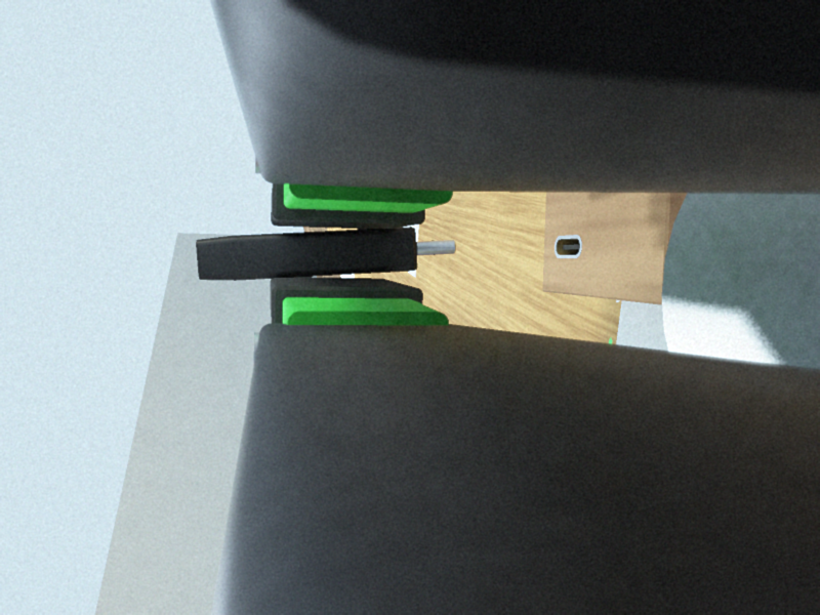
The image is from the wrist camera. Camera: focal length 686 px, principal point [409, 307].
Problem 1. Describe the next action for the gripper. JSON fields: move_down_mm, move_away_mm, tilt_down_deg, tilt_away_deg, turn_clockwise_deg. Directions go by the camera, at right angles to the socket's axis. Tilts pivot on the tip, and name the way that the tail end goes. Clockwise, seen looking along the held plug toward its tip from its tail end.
{"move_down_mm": -0.5, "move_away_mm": -13.2, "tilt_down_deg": -5, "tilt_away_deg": -10, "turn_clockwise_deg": -1}
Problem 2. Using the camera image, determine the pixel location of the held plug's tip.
[452, 246]
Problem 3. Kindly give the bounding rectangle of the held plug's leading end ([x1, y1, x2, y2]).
[449, 239, 456, 253]
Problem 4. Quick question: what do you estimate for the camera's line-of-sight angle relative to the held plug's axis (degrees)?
82
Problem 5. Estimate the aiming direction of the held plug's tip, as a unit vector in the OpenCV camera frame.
[1.00, -0.06, 0.07]
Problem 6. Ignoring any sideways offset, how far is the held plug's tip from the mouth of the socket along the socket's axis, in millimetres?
15.9 mm
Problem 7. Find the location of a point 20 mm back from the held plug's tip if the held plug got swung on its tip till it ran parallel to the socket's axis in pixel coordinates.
[342, 243]
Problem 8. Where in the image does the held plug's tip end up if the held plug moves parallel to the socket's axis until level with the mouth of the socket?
[534, 248]
